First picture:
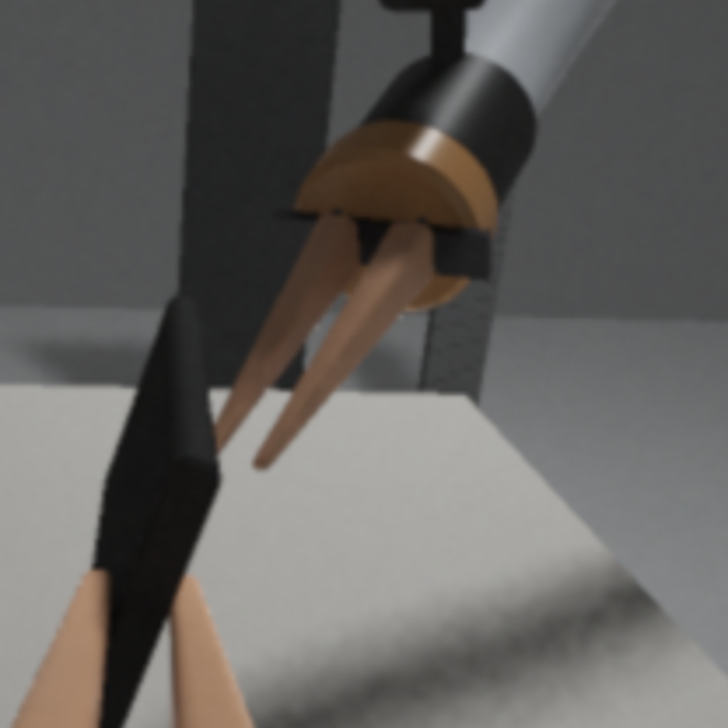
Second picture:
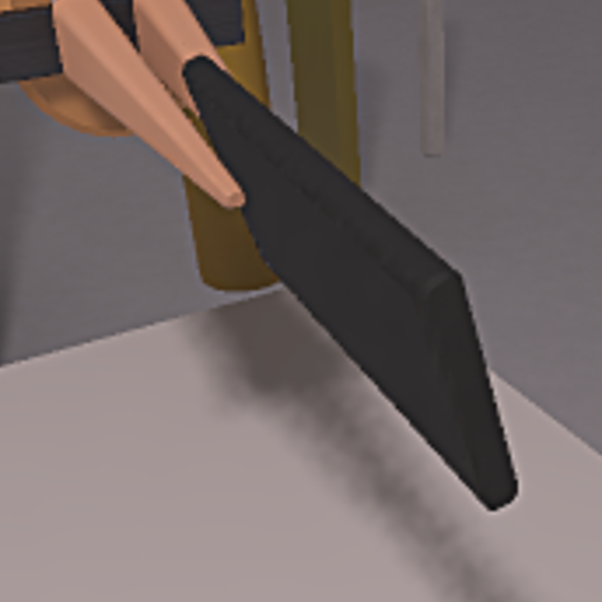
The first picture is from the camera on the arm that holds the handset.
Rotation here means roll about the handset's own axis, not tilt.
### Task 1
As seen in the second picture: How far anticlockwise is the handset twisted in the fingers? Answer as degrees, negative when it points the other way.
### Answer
+17
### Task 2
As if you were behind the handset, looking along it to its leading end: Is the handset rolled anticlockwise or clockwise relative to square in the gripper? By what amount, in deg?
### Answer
clockwise, 17°
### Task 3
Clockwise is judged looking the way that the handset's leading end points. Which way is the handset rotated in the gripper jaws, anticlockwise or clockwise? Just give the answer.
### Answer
clockwise
